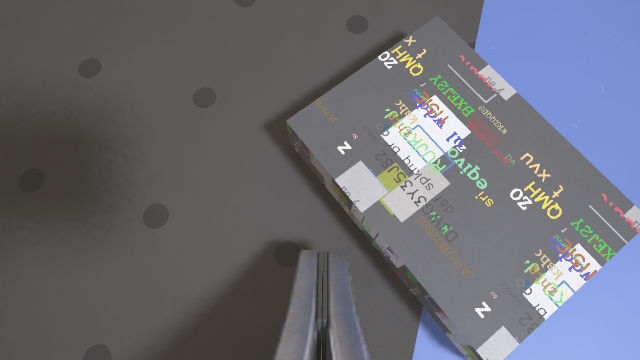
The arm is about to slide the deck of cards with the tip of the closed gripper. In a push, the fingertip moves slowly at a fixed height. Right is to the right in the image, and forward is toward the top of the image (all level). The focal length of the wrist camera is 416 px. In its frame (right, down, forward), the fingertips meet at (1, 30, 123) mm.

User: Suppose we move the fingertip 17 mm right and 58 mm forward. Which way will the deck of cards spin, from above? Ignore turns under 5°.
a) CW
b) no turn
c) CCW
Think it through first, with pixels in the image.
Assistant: The push goes from (322, 280) to (373, 104).
In the image, it goes mostly up.
The center of mass is at (452, 178).
The push's line passes left of the center of mass.
Pushing up, left of the center of mass, turns it clockwise.
Answer: a

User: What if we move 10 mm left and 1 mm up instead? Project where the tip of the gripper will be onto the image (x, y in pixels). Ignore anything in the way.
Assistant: (287, 280)

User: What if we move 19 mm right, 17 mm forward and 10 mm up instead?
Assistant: (388, 215)
